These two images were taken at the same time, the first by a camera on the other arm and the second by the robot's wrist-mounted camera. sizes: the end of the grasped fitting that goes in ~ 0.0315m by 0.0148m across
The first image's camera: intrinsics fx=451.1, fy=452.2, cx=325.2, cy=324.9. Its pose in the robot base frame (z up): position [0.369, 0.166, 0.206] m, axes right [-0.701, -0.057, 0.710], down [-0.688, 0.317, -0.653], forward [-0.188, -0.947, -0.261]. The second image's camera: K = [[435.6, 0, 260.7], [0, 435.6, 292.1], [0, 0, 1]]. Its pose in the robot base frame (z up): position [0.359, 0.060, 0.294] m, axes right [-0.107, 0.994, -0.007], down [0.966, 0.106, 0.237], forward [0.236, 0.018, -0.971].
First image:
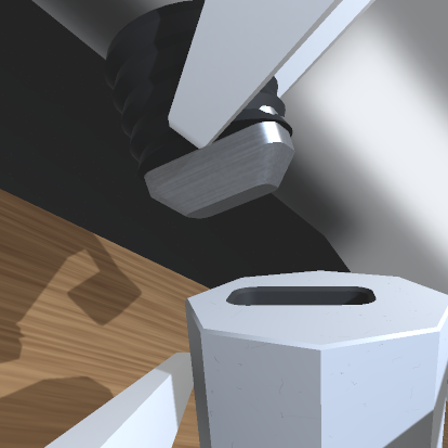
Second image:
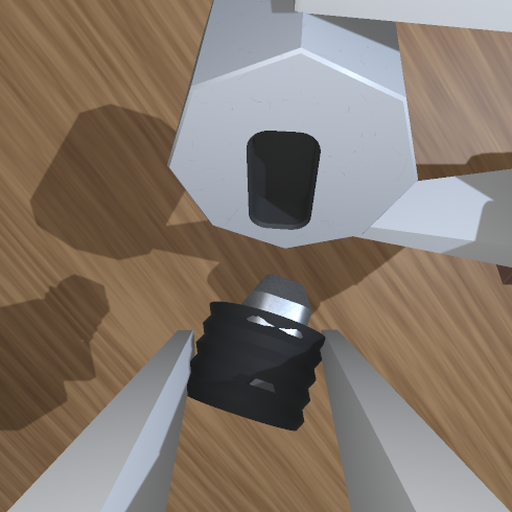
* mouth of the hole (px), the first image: (301, 295)
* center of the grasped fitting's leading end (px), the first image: (232, 202)
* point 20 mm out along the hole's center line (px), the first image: (300, 206)
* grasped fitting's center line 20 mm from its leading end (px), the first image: (202, 110)
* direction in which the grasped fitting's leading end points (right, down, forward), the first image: [0.30, 0.95, 0.08]
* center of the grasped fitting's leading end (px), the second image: (279, 286)
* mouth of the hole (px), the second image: (281, 186)
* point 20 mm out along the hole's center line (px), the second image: (276, 249)
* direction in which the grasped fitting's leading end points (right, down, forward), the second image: [0.30, -0.93, 0.21]
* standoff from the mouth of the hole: 21.1 mm
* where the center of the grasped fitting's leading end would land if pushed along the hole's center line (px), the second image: (283, 223)
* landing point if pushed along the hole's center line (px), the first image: (238, 296)
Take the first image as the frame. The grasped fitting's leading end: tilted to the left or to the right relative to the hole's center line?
right
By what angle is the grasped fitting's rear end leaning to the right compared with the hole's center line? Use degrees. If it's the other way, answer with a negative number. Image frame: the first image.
-16
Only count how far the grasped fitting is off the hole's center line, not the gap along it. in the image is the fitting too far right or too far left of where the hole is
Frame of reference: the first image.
too far left
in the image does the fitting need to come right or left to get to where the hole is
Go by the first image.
right
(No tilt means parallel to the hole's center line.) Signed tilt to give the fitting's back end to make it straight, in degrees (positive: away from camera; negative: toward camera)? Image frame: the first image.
-16°
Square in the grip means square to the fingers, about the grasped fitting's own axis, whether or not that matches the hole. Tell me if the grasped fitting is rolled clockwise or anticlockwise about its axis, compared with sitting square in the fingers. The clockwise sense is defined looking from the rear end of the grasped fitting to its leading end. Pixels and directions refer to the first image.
clockwise
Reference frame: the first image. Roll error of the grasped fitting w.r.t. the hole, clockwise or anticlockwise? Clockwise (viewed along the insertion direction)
clockwise
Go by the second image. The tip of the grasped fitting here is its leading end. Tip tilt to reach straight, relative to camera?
18° away from the camera.
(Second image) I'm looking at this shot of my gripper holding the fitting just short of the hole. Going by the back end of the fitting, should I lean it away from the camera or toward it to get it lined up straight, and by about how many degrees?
Toward the camera, 18°
